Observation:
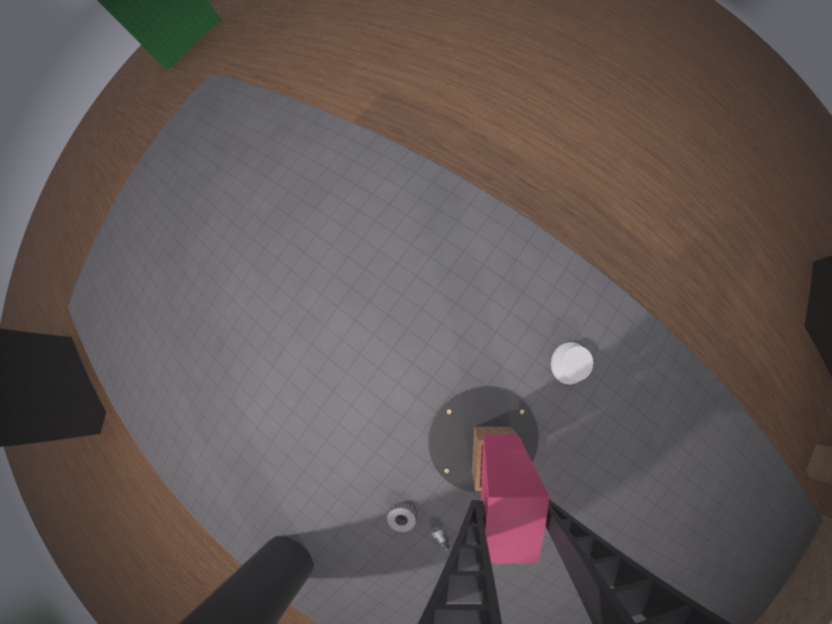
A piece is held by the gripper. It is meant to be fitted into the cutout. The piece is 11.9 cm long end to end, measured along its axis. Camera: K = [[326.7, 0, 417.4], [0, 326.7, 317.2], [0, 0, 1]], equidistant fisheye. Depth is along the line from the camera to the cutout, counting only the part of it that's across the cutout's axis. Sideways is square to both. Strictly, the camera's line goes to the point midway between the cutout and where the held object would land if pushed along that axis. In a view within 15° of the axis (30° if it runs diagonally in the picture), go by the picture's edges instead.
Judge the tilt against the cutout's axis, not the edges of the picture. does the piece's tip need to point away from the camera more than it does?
no
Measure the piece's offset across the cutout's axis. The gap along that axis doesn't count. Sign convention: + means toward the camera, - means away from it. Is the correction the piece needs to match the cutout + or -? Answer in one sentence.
The correction is -.
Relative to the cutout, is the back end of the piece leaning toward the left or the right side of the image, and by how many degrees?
Toward the left side, 4 degrees
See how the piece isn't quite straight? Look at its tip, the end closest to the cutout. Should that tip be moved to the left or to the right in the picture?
Left
